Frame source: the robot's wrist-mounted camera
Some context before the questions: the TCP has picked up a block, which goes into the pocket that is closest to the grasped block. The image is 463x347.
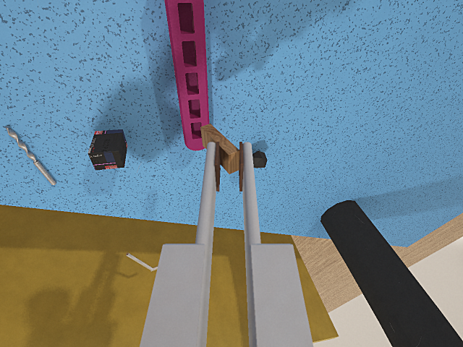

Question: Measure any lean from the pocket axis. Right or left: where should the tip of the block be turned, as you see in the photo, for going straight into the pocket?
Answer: right
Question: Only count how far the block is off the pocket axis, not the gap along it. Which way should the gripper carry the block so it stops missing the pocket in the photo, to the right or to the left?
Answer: It should carry it to the left.
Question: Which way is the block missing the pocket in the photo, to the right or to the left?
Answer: It's missing it to the right.
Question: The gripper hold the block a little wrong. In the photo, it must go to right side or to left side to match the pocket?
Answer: Left side
